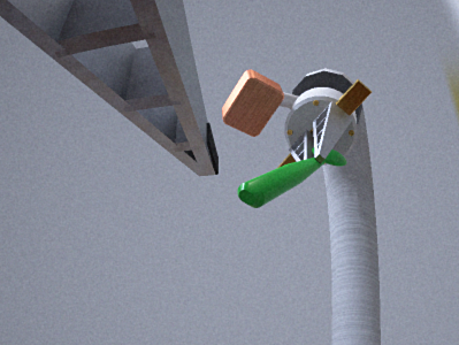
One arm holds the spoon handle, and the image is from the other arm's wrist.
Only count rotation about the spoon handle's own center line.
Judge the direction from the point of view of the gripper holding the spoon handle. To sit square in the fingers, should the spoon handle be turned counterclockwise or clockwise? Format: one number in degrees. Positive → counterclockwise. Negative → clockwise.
17
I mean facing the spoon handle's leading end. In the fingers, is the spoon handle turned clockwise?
no
